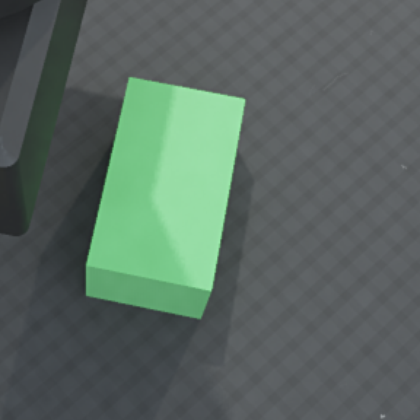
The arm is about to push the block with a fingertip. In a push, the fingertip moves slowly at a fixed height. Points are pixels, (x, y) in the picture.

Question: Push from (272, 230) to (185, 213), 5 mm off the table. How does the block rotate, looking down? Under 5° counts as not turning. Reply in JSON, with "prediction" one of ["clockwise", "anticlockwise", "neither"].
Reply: {"prediction": "neither"}
